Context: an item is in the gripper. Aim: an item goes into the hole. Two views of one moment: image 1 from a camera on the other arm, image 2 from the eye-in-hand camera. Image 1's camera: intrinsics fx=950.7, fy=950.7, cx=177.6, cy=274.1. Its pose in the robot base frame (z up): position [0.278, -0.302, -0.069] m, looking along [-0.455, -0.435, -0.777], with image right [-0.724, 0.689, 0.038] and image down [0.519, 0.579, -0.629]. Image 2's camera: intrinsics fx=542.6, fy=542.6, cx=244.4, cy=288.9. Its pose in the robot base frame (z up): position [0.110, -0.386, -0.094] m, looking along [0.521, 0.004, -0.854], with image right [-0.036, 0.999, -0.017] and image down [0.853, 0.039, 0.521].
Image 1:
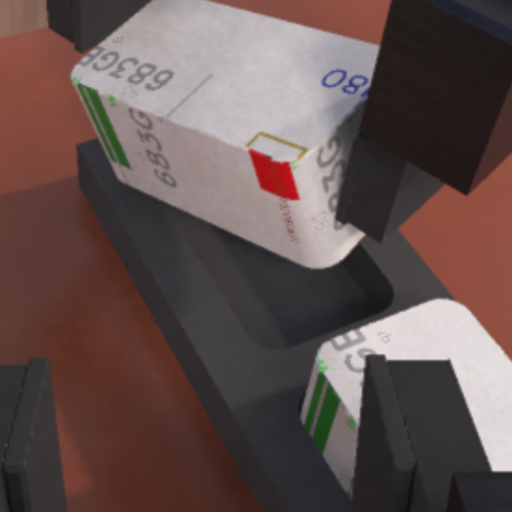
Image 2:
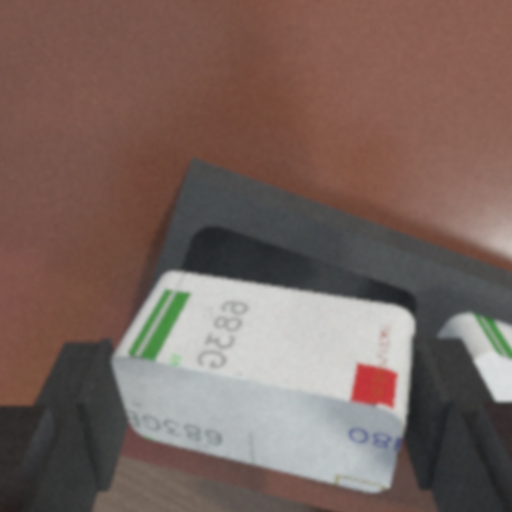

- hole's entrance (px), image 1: [259, 220]
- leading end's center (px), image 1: [255, 172]
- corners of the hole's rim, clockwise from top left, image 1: [129, 148], [257, 110], [406, 303], [262, 358]
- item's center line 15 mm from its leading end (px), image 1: [234, 108]
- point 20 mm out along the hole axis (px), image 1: [271, 142]
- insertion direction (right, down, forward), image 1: [-0.04, 0.63, 0.78]
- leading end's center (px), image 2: [280, 334]
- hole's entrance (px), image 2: [291, 310]
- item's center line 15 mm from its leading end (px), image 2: [262, 387]
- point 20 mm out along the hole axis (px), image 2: [296, 364]
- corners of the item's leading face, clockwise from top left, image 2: [157, 268], [417, 308], [398, 397], [175, 353]
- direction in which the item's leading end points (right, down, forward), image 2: [0.29, -0.65, 0.70]
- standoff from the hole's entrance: 10 mm
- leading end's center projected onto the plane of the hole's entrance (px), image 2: [278, 308]
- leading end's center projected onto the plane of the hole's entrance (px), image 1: [249, 210]
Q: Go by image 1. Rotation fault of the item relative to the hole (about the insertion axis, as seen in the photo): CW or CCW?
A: CCW
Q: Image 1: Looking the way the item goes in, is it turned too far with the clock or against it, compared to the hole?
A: Against it
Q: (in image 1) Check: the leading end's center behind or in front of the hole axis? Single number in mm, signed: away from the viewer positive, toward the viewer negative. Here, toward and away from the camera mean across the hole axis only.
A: 2
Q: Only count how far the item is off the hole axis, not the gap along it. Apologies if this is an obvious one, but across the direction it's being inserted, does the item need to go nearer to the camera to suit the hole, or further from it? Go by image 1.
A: nearer
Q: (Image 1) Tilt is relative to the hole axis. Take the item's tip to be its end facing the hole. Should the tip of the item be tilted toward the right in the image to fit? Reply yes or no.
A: no
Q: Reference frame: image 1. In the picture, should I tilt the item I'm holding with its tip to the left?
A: Yes
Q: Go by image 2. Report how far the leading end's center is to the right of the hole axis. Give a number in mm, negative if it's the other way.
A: -3
